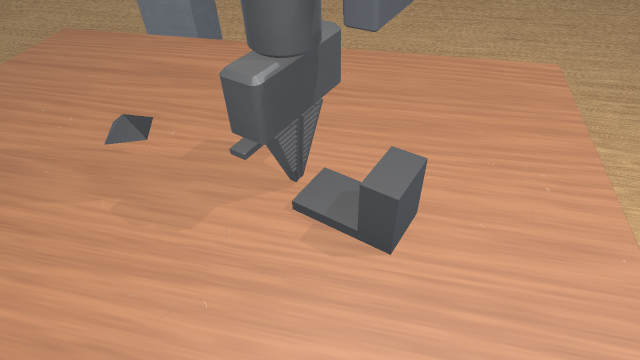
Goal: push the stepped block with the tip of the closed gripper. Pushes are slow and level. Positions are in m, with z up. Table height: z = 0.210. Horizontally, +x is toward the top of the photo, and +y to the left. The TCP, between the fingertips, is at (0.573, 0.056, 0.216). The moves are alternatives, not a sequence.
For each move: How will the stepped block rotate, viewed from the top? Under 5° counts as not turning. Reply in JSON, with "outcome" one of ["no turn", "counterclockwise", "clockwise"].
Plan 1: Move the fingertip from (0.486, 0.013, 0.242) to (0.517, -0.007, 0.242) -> {"outcome": "no turn"}
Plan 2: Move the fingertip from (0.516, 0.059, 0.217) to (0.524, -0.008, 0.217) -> {"outcome": "clockwise"}
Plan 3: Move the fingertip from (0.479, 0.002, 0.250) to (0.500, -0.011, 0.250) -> {"outcome": "counterclockwise"}
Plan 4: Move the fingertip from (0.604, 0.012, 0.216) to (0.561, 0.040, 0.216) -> {"outcome": "counterclockwise"}
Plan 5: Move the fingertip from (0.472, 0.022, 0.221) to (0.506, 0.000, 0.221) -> {"outcome": "no turn"}
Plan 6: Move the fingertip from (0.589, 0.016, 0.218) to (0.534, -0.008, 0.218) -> {"outcome": "counterclockwise"}
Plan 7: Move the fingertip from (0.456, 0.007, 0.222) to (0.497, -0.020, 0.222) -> {"outcome": "counterclockwise"}
